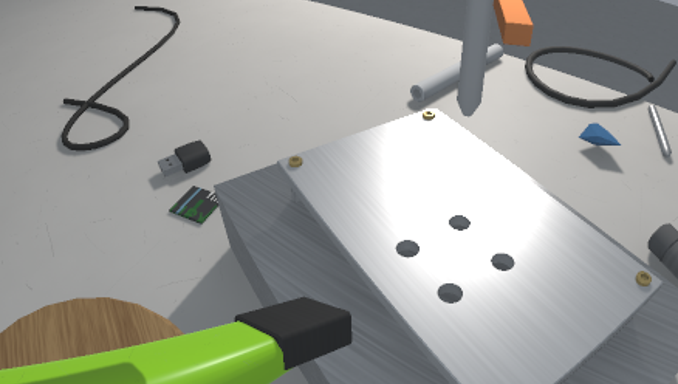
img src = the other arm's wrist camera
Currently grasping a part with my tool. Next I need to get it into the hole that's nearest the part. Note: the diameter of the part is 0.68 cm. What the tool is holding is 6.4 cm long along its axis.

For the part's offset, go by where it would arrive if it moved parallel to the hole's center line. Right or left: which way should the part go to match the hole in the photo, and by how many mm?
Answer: Right, 2.3 mm
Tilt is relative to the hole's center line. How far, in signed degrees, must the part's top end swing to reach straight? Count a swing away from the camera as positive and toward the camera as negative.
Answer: -12°
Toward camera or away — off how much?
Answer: 1.5 mm away from the camera.
